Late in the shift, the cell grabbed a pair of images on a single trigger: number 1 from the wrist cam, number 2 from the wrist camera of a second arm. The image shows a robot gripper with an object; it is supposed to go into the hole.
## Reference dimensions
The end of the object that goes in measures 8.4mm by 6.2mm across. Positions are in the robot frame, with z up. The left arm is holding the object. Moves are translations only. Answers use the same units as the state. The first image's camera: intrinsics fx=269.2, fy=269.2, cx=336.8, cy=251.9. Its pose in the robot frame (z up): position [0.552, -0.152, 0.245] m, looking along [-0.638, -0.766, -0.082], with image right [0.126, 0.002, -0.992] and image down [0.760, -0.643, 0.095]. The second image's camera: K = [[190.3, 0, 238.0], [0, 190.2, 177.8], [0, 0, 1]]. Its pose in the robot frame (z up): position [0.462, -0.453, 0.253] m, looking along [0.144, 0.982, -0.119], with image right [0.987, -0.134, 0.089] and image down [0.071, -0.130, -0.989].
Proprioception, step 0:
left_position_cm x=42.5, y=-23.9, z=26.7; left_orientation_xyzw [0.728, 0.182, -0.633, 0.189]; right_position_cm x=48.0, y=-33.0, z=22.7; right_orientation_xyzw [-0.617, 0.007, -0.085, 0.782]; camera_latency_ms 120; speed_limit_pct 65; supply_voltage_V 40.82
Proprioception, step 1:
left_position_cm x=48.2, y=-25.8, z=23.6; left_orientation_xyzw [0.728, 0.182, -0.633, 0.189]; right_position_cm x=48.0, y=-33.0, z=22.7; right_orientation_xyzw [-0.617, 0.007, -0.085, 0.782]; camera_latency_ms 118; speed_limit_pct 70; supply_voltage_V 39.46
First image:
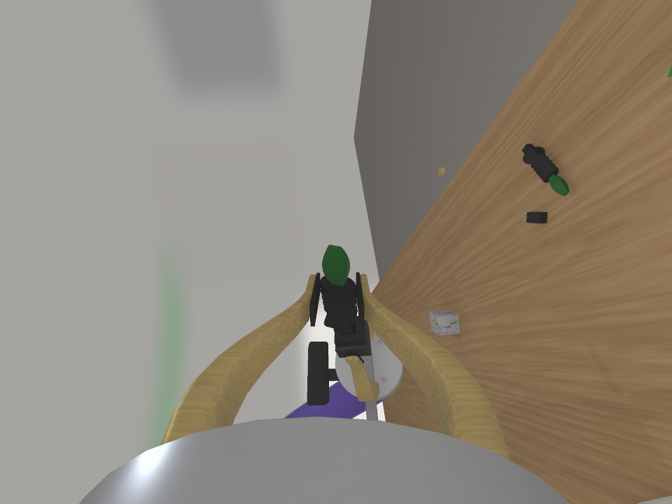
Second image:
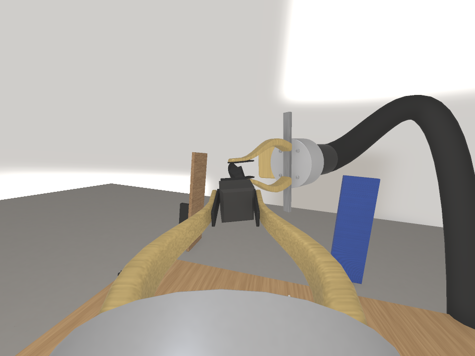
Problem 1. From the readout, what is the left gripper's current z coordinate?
23.6
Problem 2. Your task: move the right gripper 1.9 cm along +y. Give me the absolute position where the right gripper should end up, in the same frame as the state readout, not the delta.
x=48.0, y=-31.1, z=22.7
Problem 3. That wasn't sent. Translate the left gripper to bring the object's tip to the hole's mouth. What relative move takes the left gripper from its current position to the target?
x=-0.7, y=-1.8, z=-0.6
